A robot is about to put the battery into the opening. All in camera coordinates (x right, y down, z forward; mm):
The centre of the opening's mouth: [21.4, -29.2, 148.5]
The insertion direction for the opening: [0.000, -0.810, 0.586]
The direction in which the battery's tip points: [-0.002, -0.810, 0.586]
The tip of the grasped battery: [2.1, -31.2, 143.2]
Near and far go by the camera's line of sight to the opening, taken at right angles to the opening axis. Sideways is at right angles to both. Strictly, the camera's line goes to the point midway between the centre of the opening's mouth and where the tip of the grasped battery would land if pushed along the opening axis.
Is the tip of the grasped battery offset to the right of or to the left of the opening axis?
left
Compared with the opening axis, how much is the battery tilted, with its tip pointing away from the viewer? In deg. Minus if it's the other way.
0
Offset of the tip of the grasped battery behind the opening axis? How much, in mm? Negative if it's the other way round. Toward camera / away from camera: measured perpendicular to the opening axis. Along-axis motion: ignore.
-7.6
